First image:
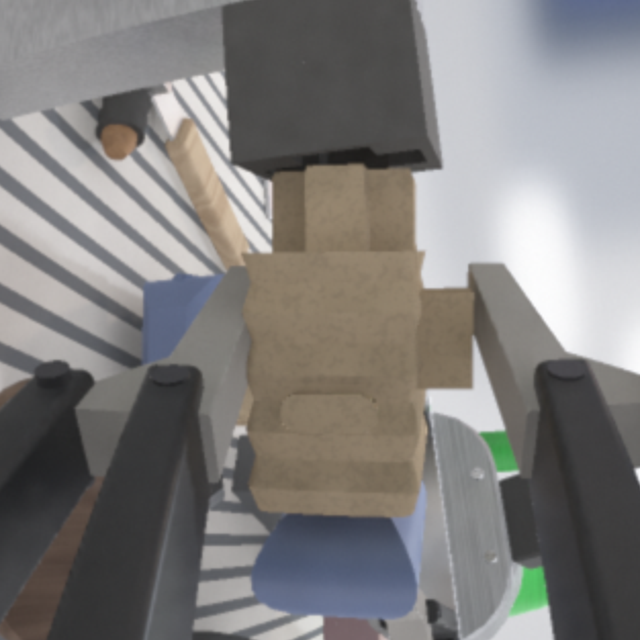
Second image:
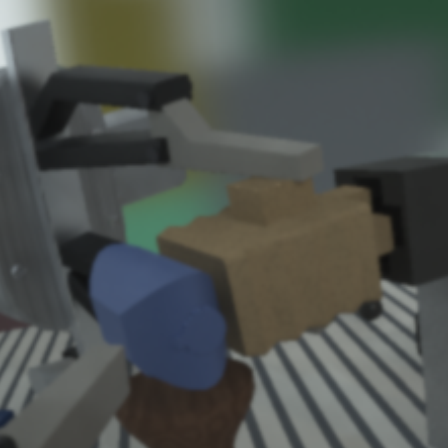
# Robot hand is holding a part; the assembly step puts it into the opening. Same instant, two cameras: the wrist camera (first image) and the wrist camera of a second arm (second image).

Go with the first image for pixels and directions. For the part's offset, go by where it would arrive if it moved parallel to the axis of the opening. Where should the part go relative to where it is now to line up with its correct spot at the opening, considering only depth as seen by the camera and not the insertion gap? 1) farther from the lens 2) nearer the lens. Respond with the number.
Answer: 1
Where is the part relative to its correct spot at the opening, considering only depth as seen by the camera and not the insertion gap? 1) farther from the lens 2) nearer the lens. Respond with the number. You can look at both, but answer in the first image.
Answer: 2
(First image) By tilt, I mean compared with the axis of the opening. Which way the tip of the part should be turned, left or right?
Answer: It should be turned to the left.
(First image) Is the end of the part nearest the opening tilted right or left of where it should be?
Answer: right
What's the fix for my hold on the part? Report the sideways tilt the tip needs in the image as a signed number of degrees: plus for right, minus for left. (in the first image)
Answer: -5°
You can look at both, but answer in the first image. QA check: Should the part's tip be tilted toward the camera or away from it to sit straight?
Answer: The tip should be tilted 4° away from the camera.
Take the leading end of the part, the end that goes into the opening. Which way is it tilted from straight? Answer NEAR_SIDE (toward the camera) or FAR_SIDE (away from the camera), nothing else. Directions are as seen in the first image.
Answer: NEAR_SIDE
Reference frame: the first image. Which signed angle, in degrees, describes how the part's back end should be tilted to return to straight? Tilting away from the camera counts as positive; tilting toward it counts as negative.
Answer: -4°
